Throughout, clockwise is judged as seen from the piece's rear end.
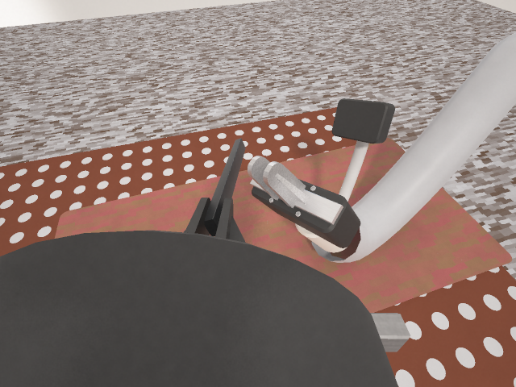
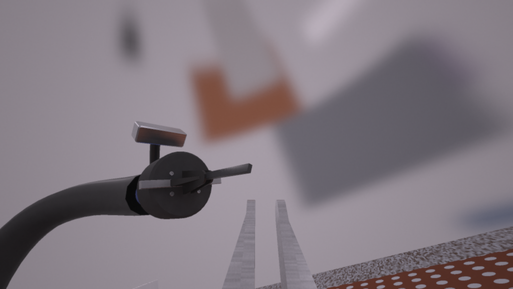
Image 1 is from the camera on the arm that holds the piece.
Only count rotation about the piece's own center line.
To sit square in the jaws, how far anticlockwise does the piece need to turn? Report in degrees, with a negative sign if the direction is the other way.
-22
